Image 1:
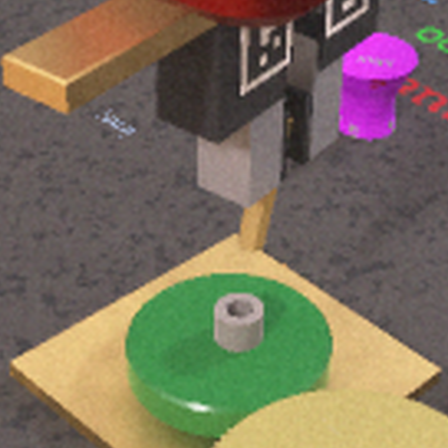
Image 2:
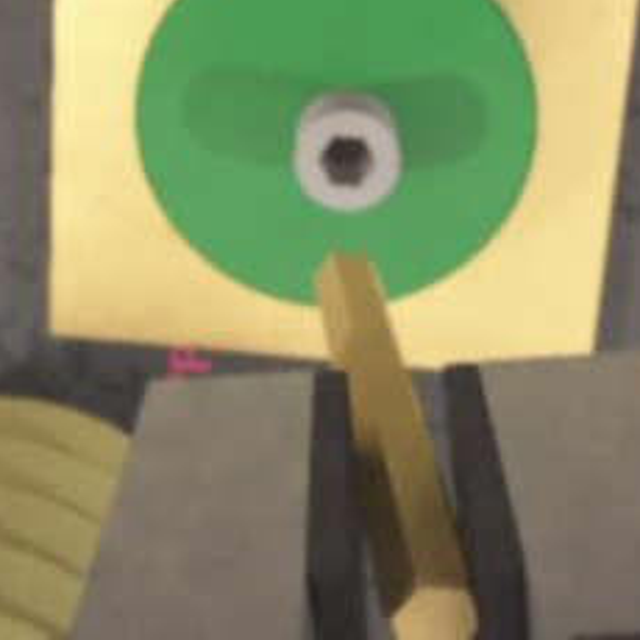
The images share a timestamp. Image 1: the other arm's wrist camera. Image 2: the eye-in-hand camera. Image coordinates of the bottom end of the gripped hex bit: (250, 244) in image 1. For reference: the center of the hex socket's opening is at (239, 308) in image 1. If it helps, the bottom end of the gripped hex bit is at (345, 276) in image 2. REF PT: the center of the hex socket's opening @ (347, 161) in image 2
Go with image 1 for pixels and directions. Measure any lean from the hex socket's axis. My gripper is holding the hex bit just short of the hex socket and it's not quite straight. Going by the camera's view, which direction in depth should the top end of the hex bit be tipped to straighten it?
Toward the camera
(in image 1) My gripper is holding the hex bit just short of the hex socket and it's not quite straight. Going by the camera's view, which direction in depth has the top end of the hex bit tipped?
Away from the camera
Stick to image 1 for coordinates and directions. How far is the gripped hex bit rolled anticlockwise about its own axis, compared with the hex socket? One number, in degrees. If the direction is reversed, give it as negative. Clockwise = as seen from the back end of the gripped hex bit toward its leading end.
-3
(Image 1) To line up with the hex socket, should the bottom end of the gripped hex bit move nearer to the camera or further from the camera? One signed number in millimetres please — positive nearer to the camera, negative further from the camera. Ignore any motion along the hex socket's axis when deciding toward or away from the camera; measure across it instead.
-1.9
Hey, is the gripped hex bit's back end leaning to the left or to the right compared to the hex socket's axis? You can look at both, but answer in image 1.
Right
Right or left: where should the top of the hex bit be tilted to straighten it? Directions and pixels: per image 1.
left
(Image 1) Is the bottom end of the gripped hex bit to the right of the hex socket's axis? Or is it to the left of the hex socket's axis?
Right
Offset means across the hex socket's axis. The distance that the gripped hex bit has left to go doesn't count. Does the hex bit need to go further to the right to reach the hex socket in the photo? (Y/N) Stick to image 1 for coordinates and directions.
N
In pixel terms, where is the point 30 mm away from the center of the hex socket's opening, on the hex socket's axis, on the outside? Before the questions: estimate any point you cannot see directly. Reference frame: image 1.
(243, 199)
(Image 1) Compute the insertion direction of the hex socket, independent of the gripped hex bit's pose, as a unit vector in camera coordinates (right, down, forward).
[-0.10, 0.82, 0.57]
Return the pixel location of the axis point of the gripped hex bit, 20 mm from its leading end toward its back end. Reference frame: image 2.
(390, 447)
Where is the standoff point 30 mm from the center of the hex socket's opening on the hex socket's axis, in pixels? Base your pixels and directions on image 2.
(350, 312)
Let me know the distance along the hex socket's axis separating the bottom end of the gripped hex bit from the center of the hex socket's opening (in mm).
19.6
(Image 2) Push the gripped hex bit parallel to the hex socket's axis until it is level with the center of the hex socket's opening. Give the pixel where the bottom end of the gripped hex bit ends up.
(344, 185)
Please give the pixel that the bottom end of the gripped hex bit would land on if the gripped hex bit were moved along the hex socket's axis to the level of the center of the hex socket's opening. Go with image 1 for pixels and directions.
(247, 314)
